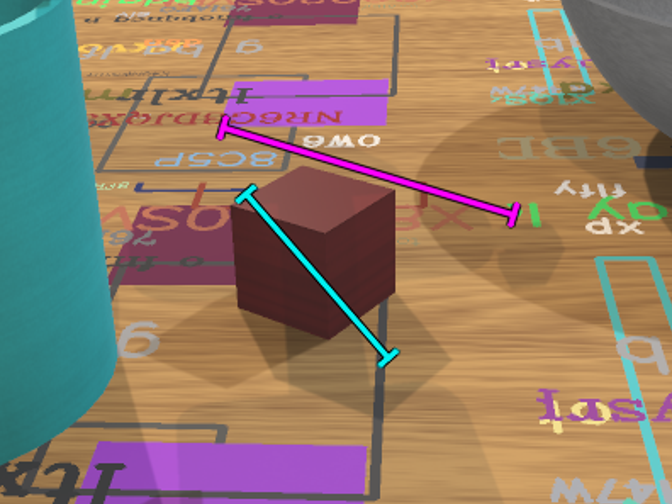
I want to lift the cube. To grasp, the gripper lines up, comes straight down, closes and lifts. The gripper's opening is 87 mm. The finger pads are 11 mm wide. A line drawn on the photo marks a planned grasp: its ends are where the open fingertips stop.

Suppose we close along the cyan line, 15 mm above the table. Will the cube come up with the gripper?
Yes.
